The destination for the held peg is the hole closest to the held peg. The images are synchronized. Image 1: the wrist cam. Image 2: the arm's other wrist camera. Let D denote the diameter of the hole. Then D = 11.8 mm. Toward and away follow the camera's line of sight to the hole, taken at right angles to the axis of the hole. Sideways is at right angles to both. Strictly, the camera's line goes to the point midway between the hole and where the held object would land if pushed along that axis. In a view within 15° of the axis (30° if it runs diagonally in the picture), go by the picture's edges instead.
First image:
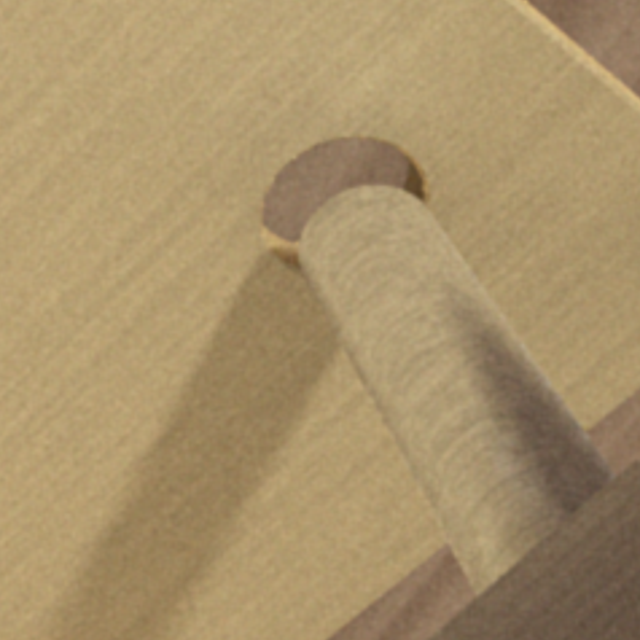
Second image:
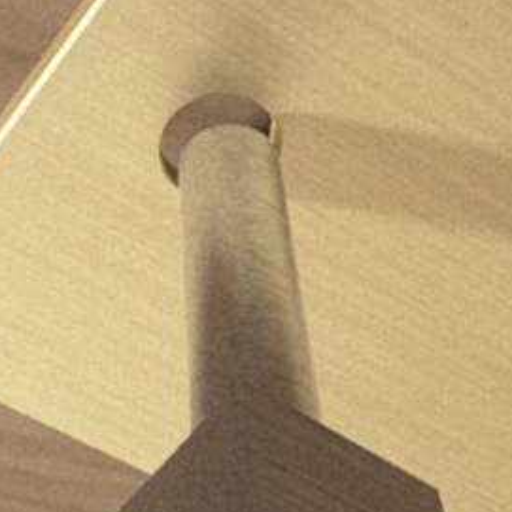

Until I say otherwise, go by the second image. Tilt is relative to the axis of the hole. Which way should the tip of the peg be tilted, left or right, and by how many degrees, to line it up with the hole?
Left, 6 degrees
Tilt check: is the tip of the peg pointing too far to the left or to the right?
right
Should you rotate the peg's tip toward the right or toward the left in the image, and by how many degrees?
Toward the left, 6°
